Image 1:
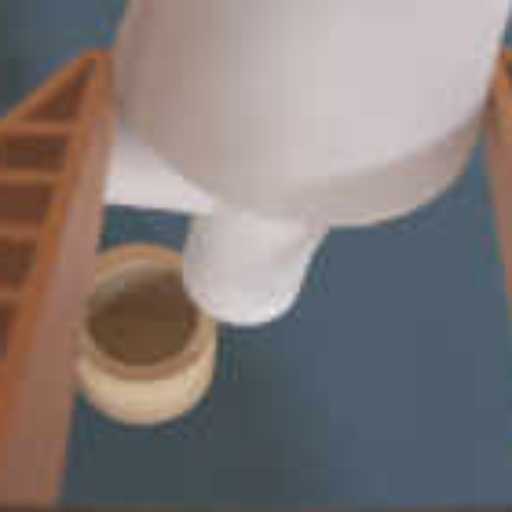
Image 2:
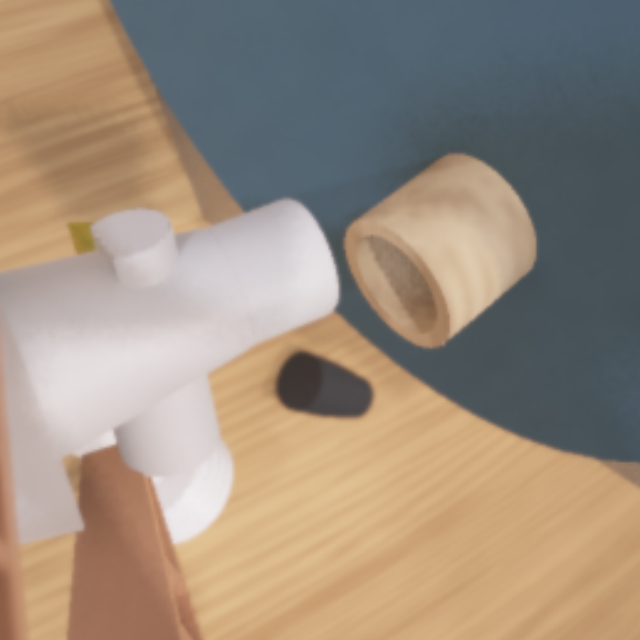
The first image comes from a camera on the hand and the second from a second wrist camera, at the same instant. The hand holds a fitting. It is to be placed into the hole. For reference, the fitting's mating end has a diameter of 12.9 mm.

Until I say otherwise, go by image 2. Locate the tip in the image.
(309,255)

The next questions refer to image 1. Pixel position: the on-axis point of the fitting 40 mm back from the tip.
(317,19)

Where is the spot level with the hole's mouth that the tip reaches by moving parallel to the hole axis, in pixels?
(235,310)

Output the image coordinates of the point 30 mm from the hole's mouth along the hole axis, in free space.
(137,195)

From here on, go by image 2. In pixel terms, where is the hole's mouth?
(395,284)

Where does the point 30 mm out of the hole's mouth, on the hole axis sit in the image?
(191,439)

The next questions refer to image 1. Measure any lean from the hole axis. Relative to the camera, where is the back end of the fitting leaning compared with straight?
Away from the camera

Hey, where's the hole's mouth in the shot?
(141,311)

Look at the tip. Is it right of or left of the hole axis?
right

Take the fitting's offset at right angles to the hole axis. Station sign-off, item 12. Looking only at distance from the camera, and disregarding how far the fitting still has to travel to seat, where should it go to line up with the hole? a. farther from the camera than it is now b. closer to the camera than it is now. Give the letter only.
b

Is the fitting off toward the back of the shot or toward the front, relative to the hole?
Toward the back

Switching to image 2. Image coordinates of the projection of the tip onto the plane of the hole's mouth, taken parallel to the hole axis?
(374,208)

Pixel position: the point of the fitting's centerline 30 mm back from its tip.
(42,359)

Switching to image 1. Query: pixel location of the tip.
(239,276)

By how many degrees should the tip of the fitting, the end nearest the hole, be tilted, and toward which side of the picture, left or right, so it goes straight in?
7° to the right

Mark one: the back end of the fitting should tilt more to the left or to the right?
left

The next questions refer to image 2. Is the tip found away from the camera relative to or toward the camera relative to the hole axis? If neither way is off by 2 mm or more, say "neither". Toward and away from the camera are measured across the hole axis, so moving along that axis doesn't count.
toward
